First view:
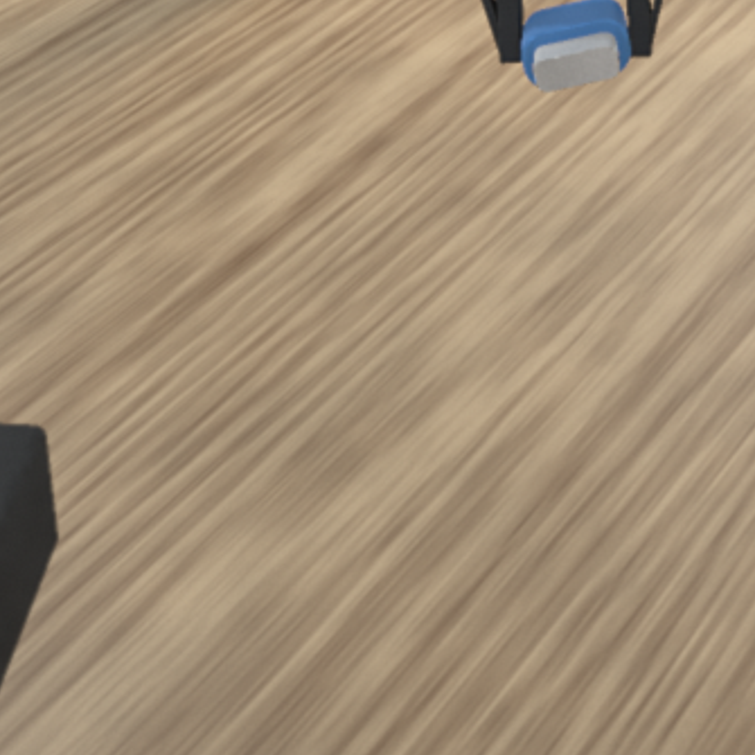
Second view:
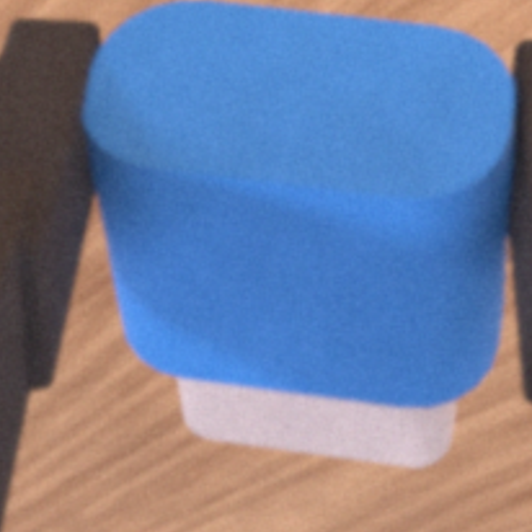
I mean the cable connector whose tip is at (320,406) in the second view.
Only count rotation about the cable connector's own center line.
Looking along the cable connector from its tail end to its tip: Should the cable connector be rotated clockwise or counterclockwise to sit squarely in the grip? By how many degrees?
counterclockwise, 9°
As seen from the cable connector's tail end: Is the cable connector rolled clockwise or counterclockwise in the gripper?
clockwise
